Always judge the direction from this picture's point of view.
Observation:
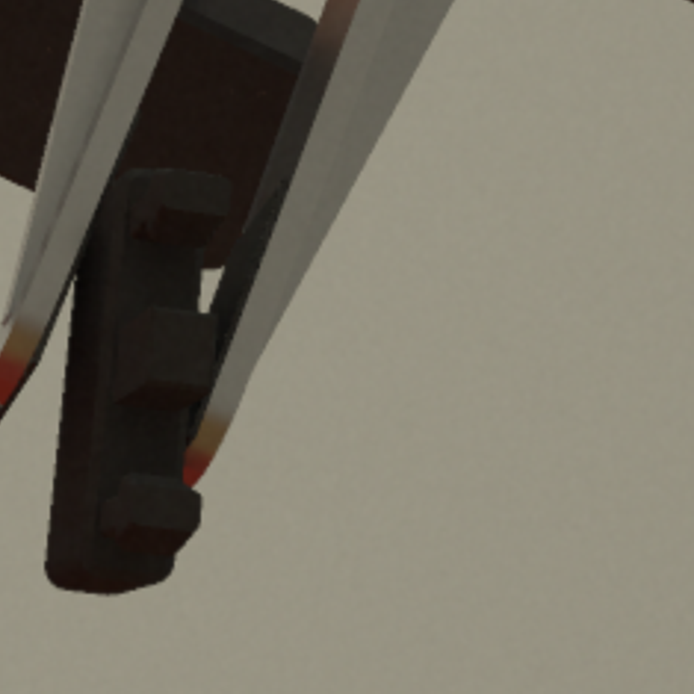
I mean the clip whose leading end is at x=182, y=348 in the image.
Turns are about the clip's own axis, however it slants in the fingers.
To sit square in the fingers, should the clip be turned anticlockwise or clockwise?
Clockwise

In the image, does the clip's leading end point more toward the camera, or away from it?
Toward

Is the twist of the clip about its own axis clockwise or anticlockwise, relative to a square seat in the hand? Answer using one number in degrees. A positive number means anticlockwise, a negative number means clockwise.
+18
